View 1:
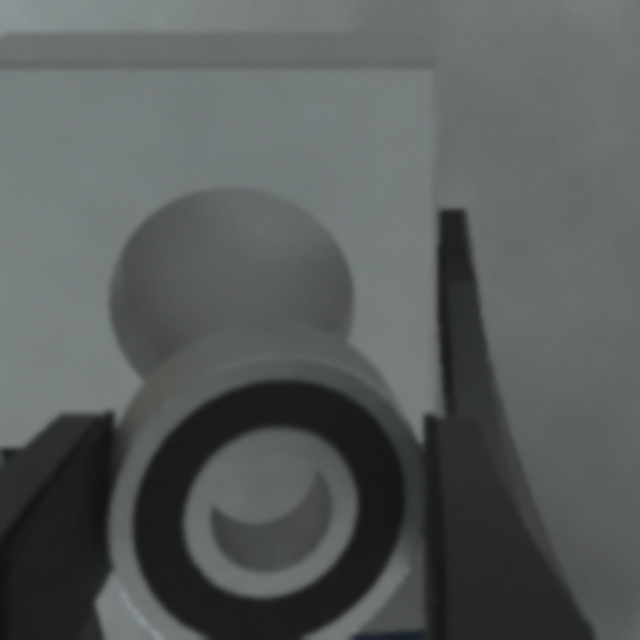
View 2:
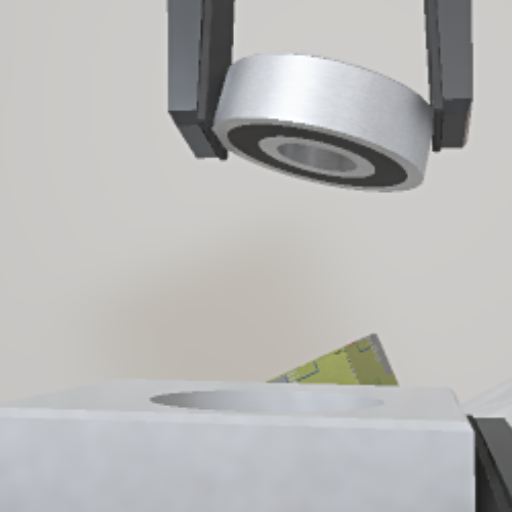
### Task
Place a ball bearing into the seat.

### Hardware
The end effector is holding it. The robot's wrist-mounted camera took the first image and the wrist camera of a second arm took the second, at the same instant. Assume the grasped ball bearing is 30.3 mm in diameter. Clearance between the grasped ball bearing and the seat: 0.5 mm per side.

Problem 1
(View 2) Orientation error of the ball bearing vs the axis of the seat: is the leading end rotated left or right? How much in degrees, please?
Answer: 12 degrees left

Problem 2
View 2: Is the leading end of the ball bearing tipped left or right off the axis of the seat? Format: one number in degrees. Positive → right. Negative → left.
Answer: -12

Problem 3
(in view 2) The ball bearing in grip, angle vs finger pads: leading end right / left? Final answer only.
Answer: Left

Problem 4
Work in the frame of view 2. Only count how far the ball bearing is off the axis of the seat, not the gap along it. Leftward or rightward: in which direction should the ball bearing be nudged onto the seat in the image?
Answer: Leftward

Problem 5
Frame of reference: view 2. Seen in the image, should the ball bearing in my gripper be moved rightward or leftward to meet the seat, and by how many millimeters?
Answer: Leftward, 5.6 mm

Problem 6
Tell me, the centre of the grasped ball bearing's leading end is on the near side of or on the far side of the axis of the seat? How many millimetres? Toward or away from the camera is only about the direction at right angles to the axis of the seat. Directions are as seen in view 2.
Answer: 2.9 mm to the near side

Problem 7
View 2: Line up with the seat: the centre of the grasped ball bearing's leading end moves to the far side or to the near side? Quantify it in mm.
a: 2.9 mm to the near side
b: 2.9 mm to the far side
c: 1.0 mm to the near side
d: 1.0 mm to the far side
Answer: b

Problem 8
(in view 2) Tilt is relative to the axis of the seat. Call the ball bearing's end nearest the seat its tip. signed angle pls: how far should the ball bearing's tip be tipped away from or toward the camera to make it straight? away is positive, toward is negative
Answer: +5°
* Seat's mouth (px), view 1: (232, 304)
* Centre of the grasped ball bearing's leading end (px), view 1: (260, 467)
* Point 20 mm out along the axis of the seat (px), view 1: (214, 385)
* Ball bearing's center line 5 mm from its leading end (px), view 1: (266, 491)
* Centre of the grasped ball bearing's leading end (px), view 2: (316, 157)
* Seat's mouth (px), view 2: (268, 399)
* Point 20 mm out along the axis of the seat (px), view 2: (273, 248)
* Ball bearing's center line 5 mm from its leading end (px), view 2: (324, 124)
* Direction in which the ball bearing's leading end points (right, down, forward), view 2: [-0.22, 0.92, -0.32]
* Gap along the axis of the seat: 32.5 mm
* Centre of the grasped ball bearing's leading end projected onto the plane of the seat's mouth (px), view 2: (310, 402)
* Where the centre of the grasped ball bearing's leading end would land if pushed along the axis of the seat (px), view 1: (279, 319)

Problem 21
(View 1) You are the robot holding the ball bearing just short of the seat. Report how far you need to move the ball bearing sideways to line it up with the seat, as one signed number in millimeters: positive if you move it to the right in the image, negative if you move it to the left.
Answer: -6.2 mm

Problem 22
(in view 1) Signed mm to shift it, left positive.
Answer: 6.2 mm
